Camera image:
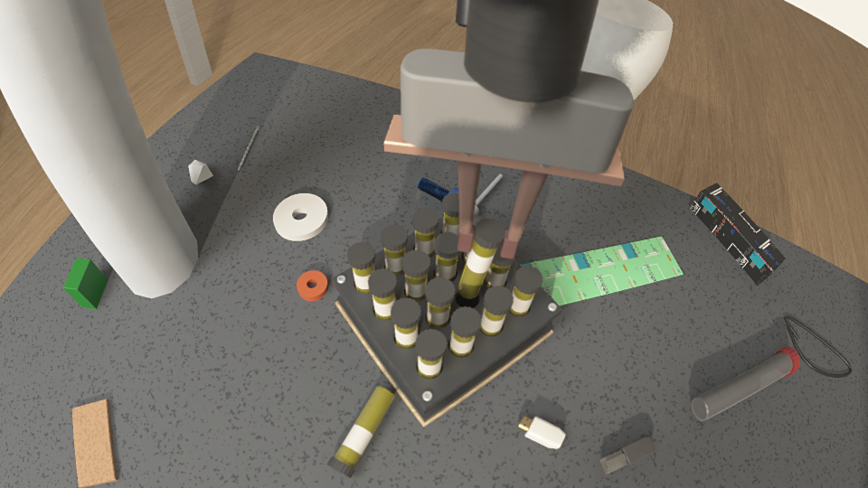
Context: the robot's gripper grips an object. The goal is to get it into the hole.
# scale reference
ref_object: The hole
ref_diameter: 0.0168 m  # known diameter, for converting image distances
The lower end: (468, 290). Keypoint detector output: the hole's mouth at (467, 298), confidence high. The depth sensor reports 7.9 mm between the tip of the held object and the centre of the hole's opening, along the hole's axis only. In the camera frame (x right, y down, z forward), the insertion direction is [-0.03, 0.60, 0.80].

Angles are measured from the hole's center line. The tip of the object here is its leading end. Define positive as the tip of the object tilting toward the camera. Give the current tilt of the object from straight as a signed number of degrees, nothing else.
2.1

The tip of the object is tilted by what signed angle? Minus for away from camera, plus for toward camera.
+2.1°

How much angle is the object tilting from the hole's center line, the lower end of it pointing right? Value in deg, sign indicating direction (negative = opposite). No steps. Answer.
-5.8
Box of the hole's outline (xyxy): [455, 287, 479, 309]
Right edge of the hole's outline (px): (479, 300)
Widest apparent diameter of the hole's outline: 25 px
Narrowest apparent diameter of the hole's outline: 21 px
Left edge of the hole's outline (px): (455, 296)
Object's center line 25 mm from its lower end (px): (476, 269)
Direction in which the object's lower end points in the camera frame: [-0.14, 0.60, 0.79]
